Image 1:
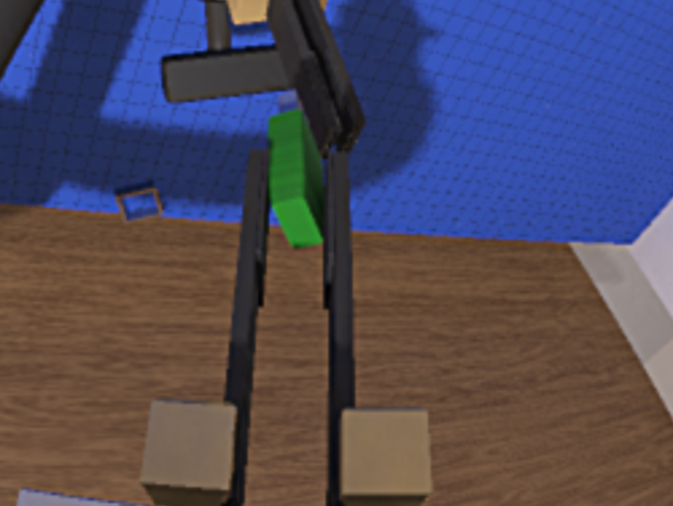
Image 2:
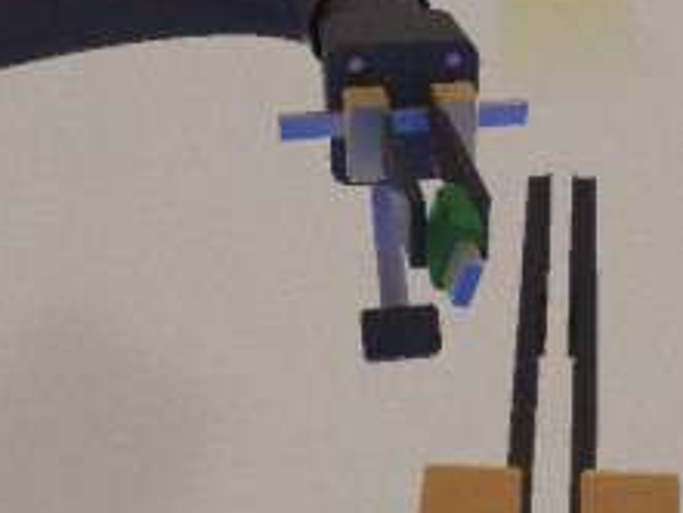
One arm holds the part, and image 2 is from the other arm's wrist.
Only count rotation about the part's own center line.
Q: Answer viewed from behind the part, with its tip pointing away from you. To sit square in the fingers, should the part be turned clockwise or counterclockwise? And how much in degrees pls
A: Clockwise, 19°
